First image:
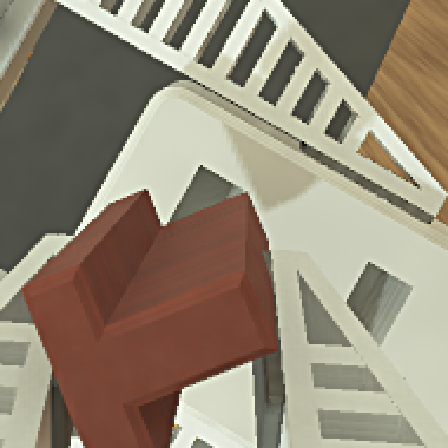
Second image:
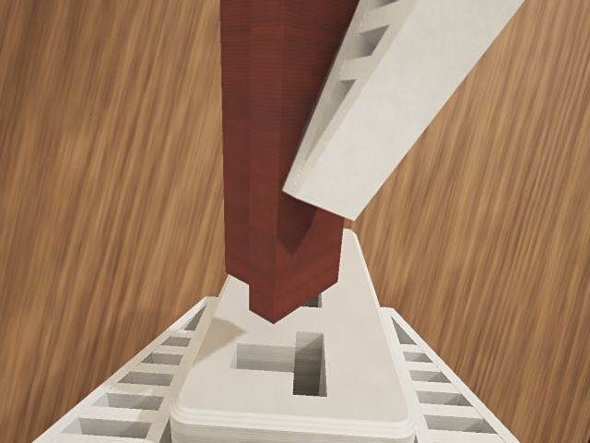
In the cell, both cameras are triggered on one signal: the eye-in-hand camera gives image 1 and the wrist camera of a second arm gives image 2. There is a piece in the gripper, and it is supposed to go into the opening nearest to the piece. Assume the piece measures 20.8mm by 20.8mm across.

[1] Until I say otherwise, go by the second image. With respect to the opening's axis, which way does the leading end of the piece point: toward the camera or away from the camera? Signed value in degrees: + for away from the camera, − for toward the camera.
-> 2.2
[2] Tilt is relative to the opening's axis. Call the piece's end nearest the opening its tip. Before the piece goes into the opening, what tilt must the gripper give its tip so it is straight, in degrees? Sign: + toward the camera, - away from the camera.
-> +2.2°
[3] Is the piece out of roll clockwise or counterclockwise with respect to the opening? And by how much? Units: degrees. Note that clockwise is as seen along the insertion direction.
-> Clockwise, 37.5 degrees
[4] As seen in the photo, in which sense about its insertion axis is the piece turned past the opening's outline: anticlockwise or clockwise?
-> clockwise
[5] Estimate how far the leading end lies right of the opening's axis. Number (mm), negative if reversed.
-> -2.4
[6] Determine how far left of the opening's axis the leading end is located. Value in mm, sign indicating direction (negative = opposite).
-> 2.4
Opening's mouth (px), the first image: (192, 230)
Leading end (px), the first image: (196, 239)
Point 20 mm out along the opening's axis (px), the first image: (188, 253)
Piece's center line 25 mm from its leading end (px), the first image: (185, 273)
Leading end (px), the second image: (271, 286)
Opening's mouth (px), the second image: (279, 358)
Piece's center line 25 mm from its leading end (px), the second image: (274, 174)
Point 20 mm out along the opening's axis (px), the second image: (282, 282)
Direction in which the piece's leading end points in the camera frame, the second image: [-0.05, 0.93, 0.36]
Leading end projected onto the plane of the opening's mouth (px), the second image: (269, 357)
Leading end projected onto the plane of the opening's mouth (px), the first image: (199, 218)
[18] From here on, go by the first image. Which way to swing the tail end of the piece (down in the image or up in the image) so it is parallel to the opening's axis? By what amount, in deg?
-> Down, 0.8 degrees
